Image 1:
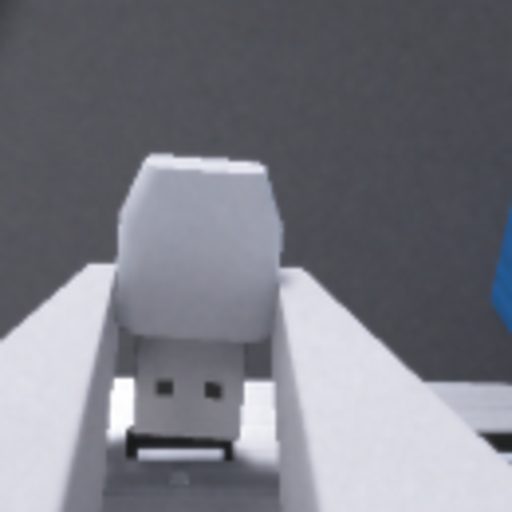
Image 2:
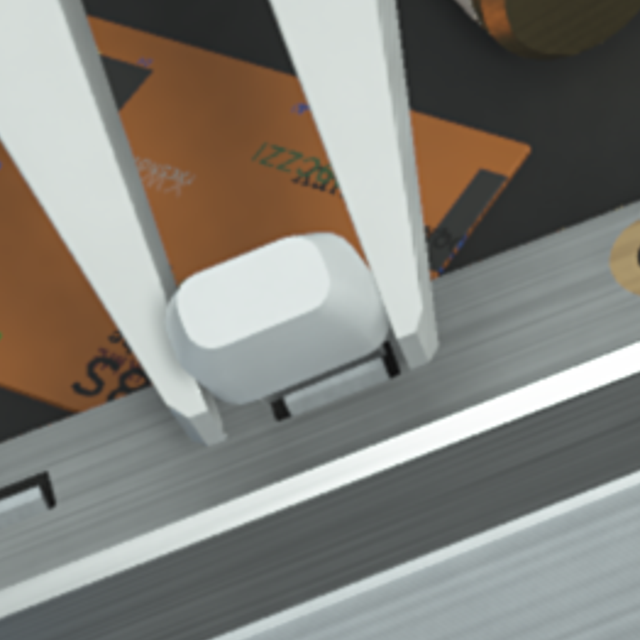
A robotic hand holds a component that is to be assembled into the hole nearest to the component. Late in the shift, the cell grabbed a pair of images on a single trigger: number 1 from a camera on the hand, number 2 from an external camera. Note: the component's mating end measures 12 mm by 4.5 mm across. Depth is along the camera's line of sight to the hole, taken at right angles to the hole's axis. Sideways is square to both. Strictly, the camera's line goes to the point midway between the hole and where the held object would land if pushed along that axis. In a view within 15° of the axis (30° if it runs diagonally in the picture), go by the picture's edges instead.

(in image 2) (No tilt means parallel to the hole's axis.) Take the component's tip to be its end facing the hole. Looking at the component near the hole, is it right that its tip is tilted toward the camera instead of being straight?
No

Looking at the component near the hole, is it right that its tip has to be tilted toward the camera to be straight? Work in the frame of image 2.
Yes
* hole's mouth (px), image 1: [180, 443]
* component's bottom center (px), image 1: [185, 431]
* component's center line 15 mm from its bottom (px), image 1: [195, 301]
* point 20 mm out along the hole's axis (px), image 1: [181, 320]
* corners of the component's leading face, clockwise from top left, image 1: [131, 420], [238, 427], [240, 441], [130, 435]
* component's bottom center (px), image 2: [317, 358]
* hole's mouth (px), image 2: [333, 380]
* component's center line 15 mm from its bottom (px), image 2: [286, 326]
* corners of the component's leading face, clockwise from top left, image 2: [247, 361], [369, 311], [386, 355], [264, 405]
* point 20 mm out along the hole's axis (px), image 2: [271, 239]
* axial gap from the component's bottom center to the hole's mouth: 2.9 mm
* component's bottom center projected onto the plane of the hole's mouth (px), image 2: [325, 378]
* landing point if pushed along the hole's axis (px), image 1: [185, 447]

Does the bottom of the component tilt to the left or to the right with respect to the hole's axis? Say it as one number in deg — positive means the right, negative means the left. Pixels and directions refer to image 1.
-3.4

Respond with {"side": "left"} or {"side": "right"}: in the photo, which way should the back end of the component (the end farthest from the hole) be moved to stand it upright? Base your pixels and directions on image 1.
{"side": "left"}
